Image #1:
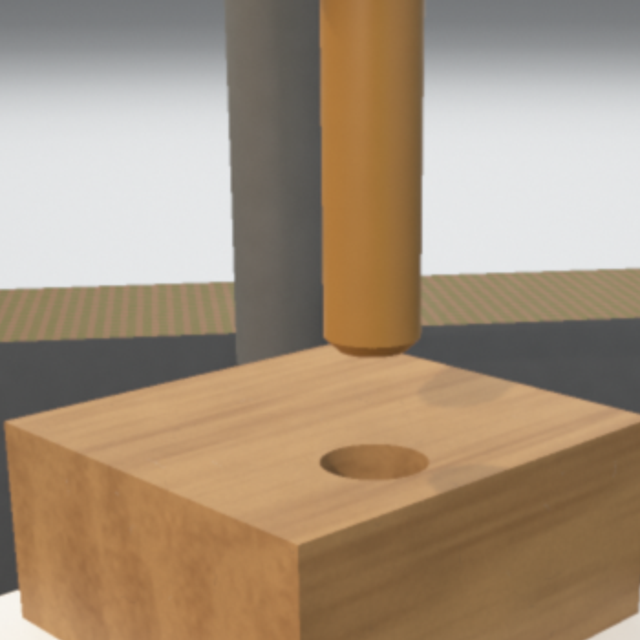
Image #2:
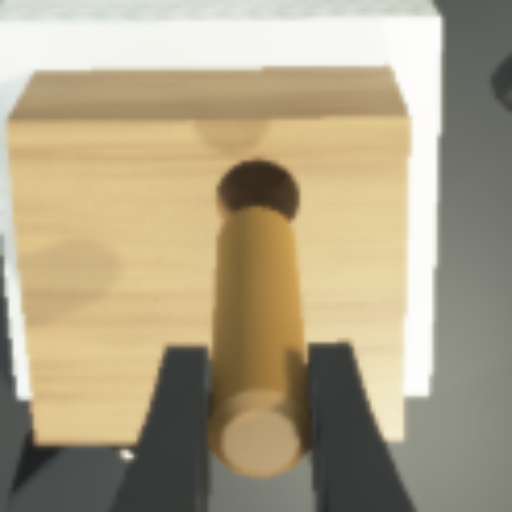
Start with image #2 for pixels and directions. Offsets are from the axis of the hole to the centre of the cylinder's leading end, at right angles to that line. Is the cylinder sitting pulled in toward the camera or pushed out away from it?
Pushed out away from the camera, 0.8 mm.
